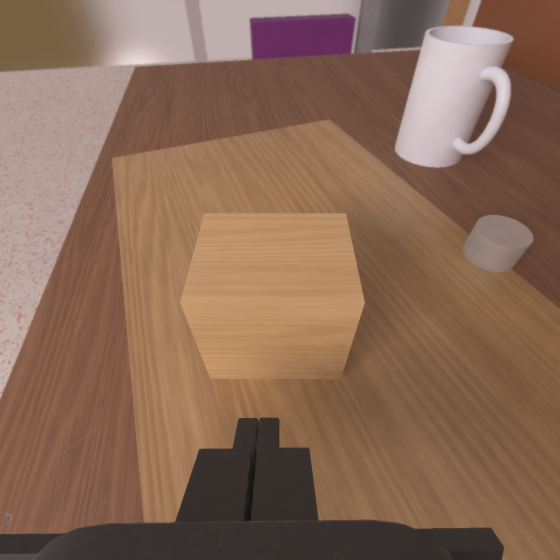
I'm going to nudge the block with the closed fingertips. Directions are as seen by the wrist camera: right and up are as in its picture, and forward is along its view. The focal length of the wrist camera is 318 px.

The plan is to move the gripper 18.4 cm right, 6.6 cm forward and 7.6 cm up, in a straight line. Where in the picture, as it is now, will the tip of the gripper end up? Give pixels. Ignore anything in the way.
(546, 264)

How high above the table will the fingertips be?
2.5 cm

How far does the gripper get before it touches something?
All the way
